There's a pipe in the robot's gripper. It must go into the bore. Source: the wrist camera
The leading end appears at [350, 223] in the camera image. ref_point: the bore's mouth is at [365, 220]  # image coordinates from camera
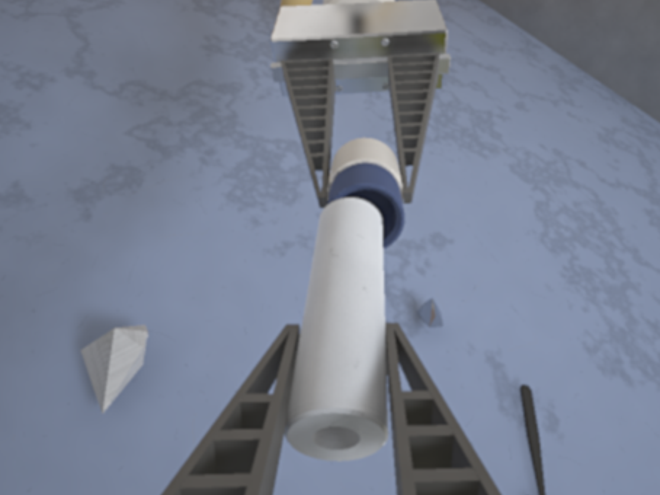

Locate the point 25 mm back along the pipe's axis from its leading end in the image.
[347, 267]
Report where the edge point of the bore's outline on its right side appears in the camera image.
[396, 221]
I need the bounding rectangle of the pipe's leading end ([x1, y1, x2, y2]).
[319, 198, 381, 246]
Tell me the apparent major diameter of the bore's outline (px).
63 px
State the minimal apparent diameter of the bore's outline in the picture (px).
56 px
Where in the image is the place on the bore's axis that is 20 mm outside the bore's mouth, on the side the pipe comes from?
[365, 245]
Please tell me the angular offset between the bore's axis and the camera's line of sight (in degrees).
28°
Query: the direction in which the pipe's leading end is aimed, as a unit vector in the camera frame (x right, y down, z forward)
[-0.01, -0.56, 0.83]
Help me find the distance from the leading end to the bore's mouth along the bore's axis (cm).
0.5 cm
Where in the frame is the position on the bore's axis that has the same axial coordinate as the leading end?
[365, 226]
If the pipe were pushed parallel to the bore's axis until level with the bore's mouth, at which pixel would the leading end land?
[350, 217]
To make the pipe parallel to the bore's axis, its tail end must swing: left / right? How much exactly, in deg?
Right, 1°
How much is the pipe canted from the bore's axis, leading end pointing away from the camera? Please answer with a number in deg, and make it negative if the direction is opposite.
-11
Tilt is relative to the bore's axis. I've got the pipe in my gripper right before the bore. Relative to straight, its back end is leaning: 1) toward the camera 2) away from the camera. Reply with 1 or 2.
2
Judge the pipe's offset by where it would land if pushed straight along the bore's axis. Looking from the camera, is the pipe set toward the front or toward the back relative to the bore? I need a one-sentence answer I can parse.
It is set toward the front.
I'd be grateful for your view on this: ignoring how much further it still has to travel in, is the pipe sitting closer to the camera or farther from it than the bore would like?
closer
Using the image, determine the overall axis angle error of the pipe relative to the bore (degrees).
11°
